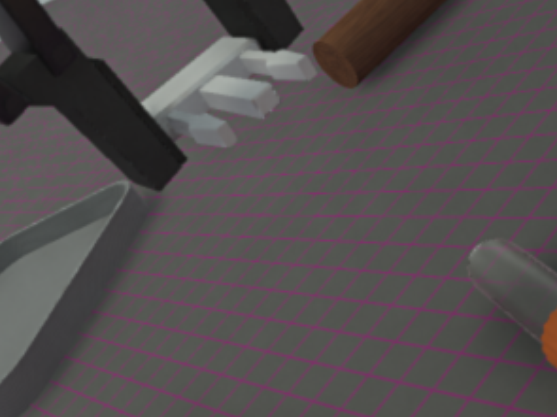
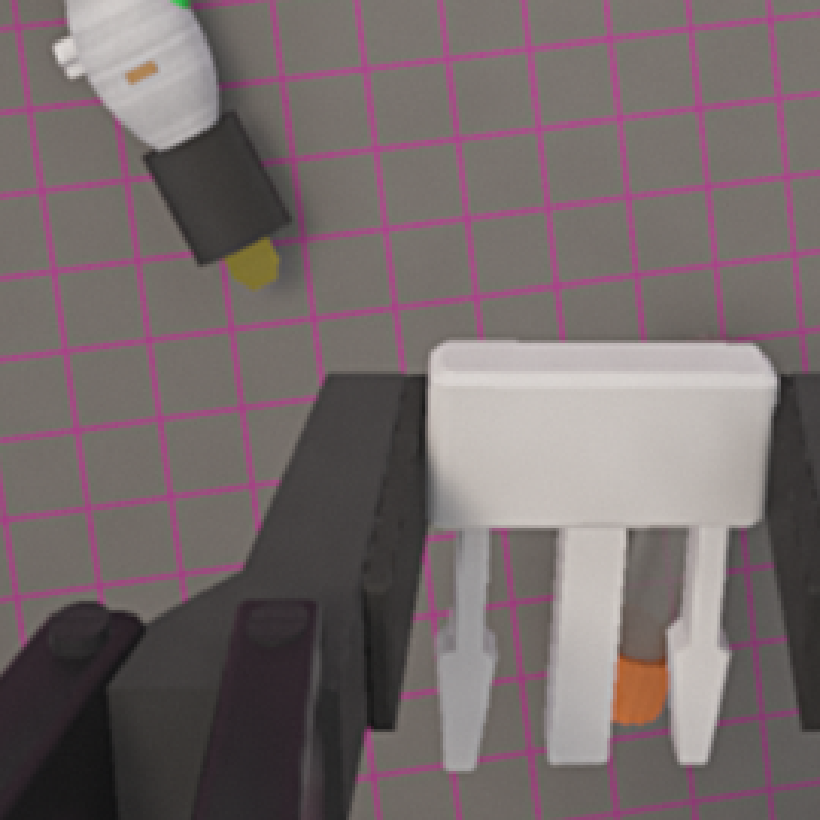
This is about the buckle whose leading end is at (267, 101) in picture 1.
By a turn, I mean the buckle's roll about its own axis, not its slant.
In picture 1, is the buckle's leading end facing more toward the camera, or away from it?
toward

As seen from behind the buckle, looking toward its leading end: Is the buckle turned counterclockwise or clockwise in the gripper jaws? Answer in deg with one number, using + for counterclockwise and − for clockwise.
7.4

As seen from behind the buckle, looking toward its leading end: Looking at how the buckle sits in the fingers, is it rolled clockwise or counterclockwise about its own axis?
counterclockwise
